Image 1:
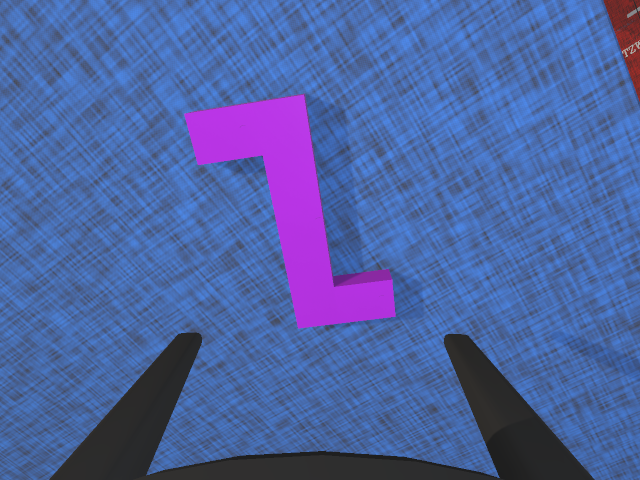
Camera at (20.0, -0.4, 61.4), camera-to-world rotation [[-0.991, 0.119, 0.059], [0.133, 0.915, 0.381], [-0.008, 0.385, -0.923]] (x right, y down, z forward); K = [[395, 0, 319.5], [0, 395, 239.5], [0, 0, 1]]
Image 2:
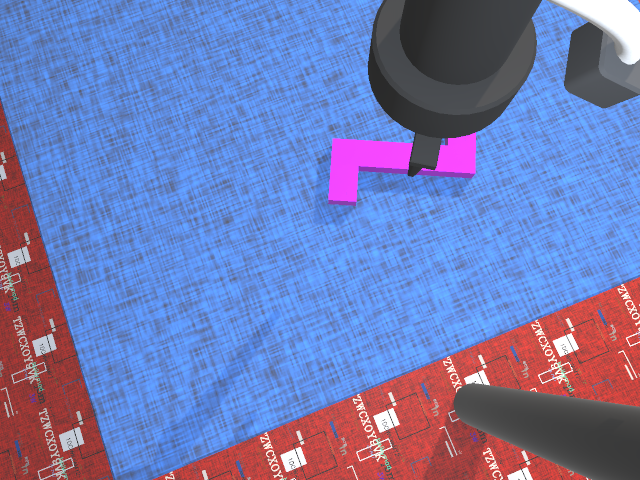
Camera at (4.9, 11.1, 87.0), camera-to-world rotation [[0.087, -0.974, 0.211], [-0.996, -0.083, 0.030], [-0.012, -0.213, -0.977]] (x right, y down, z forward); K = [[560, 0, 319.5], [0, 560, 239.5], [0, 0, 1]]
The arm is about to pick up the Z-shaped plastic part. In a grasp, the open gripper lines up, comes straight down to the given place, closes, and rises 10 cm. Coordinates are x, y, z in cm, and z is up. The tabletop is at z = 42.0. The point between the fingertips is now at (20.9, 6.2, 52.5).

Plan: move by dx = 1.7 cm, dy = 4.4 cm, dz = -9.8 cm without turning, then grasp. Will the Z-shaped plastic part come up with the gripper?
No

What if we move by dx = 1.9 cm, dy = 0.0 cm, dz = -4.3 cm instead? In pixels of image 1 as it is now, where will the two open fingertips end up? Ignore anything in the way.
(185, 273) and (361, 273)

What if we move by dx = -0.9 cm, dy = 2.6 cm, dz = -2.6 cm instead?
(265, 349) and (450, 350)
